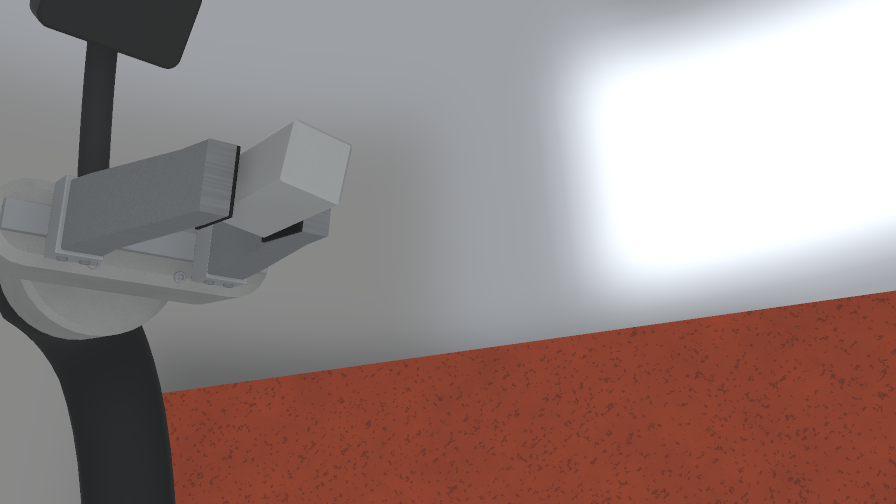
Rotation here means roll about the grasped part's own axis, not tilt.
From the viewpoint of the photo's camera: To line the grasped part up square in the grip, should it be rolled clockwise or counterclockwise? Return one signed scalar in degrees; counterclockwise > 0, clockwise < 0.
10
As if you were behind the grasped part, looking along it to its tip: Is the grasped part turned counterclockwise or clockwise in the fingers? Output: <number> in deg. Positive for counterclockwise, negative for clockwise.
10
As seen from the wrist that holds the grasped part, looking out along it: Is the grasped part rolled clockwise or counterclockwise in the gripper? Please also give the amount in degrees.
10° counterclockwise
